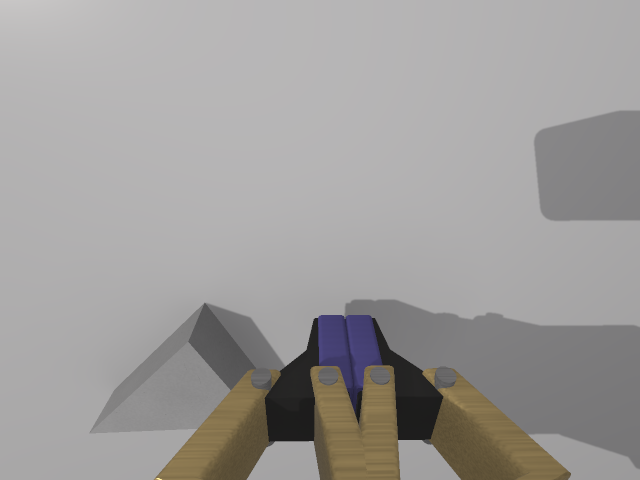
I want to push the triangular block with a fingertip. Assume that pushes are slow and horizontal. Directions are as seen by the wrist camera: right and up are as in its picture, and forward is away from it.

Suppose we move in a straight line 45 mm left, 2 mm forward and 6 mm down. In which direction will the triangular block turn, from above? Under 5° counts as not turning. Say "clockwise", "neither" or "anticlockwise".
anticlockwise

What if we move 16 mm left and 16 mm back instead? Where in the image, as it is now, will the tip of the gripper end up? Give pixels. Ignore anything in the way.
(284, 357)

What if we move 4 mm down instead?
(343, 351)

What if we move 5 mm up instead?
(343, 321)
